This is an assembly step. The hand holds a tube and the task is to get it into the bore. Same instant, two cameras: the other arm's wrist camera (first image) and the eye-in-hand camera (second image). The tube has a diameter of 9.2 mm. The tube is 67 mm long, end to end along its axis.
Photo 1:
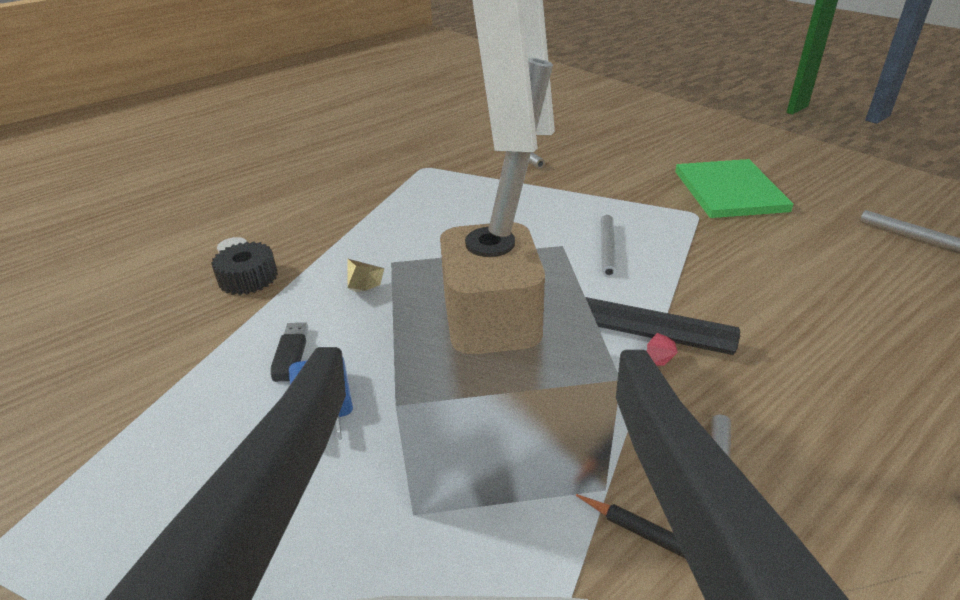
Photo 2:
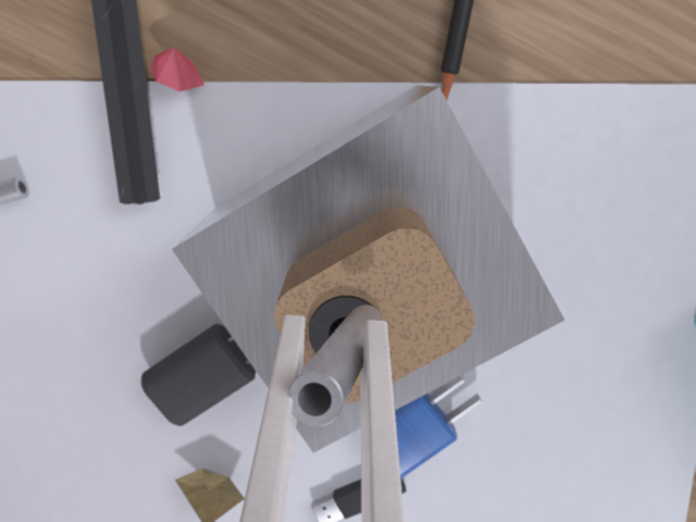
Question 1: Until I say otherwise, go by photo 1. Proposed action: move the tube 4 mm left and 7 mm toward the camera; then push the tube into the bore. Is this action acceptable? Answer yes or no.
No. That move goes the wrong way. Swing the tube's rear end 13° left and 4° toward the camera, pivoting on its leading end. Shift the tube 4 mm left and 7 mm away from the camera. Then push it straight in.
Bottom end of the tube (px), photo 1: (499,230)
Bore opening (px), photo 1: (490,239)
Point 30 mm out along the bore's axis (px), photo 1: (488,173)
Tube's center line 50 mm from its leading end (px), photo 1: (528,109)
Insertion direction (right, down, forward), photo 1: [0.03, 0.80, 0.60]
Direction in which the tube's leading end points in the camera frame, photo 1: [-0.19, 0.82, 0.54]
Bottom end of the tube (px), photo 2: (365,322)
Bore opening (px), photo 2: (346,333)
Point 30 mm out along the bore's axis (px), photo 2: (345,382)
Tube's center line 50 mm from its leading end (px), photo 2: (332,371)
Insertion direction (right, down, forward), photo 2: [0.00, -0.27, 0.96]
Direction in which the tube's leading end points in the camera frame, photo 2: [0.15, -0.09, 0.98]
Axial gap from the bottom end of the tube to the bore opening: 8 mm
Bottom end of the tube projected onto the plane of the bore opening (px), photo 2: (364,311)
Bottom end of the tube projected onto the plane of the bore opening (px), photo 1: (499,248)
